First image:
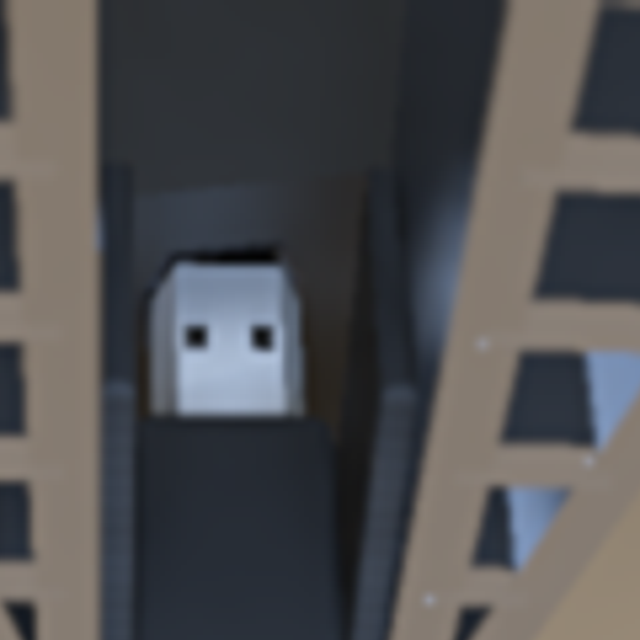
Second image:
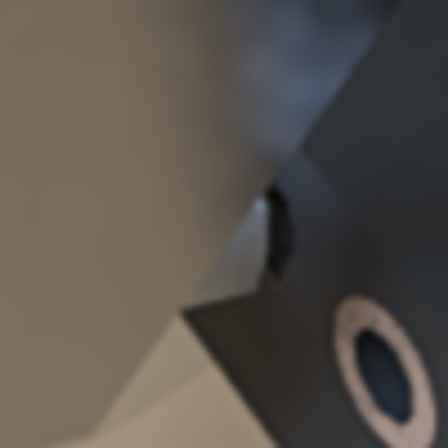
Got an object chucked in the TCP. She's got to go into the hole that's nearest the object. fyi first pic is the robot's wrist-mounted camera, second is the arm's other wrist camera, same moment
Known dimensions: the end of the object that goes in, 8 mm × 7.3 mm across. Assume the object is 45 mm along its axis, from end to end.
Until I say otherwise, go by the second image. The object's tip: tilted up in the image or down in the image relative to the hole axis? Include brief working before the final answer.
Tip at (243, 208)
10 mm back along its center line: (98, 242)
If it were straight, that would be at (109, 264)
The difference has a component of 24.5 px up in the image
At about 15.84 px/mm, that's 24.5 / 15.84 = 1.5 mm
Its tail end leans asin(1.5 / 10) = 9° that way, so its tip points down in the image
=> Down

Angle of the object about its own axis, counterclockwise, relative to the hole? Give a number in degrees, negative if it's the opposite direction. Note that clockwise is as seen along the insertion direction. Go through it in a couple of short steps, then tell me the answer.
Across its tip, its midline runs from (218, 162) to (268, 256)
Matched to the hole, that would run from (218, 162) to (268, 256)
So it's rolled about 0°
=> 0
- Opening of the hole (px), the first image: (222, 295)
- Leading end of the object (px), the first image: (224, 305)
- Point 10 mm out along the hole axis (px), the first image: (257, 430)
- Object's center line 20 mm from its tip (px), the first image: (233, 586)
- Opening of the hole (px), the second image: (253, 204)
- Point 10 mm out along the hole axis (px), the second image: (120, 259)
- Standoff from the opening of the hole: 0.8 mm
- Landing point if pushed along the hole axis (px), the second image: (253, 204)
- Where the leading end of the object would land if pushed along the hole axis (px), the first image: (222, 295)
